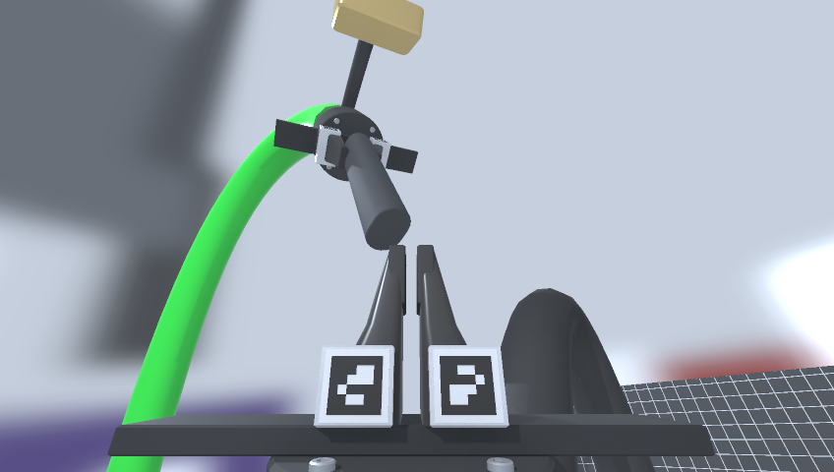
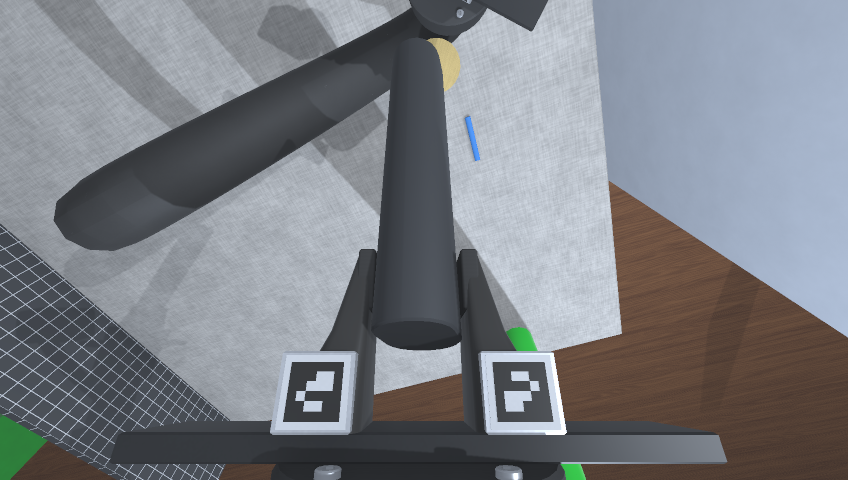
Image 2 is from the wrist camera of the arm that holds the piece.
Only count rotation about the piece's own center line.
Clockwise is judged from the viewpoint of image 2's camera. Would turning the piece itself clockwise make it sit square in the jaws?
yes
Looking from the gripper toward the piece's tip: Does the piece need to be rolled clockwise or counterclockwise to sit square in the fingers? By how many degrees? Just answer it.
15° clockwise
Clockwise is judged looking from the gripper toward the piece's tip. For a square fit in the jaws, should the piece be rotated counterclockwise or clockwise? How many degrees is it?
15° clockwise
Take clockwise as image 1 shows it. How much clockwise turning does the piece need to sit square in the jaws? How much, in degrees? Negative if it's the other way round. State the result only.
-15
